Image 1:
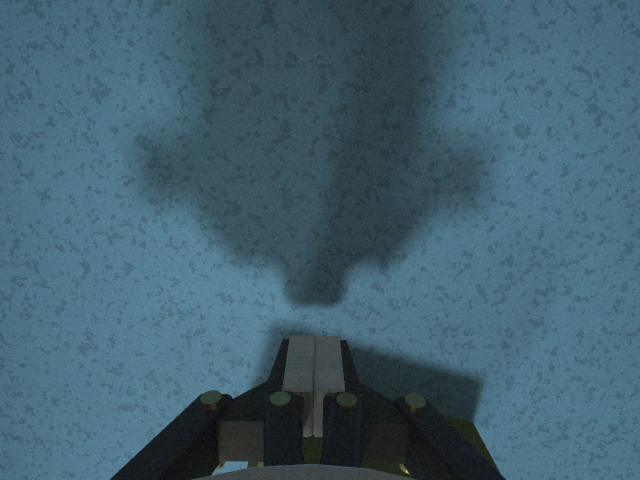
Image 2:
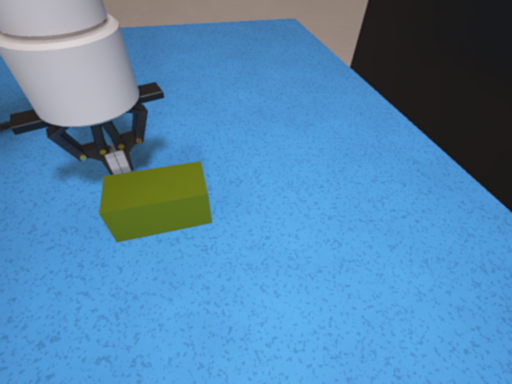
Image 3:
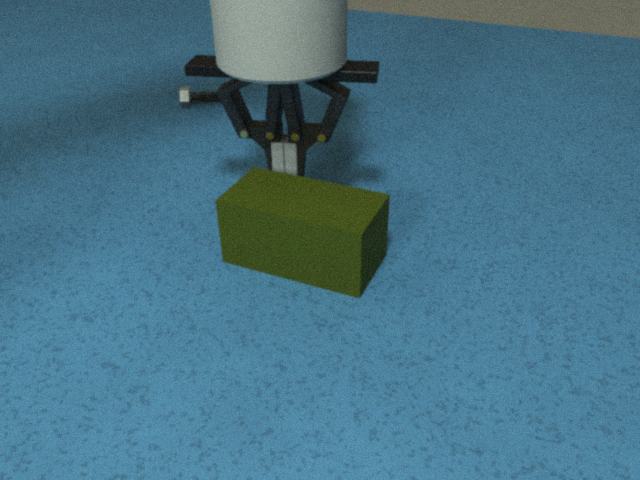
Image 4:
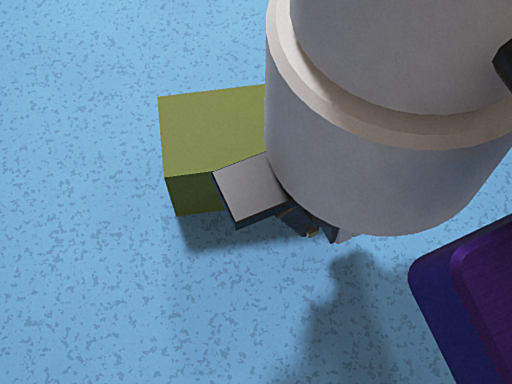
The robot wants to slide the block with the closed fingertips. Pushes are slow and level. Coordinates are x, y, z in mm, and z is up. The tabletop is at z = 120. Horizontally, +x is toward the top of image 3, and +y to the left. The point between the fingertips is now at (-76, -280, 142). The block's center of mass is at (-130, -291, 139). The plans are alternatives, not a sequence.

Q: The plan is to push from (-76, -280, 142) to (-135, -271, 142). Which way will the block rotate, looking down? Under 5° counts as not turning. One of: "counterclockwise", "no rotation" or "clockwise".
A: counterclockwise

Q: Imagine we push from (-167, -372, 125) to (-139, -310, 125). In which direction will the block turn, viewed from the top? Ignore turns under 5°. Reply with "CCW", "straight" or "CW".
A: straight

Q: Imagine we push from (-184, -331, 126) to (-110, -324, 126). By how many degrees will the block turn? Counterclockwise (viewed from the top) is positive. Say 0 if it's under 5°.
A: 63

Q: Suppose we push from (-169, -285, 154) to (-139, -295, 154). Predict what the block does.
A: It slides, and turns counterclockwise by about 20° (seen from above).

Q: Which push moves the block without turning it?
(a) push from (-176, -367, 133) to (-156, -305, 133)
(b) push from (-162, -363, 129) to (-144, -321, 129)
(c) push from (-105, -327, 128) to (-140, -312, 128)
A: (b)

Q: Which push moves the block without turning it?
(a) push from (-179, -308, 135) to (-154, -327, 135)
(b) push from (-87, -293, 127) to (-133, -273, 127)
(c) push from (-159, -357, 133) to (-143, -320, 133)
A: (c)

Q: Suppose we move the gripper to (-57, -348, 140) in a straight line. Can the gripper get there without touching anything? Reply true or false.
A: true

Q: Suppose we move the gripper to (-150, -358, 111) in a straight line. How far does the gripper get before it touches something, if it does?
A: About 37 mm

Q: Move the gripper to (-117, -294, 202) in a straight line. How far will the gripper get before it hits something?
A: All the way
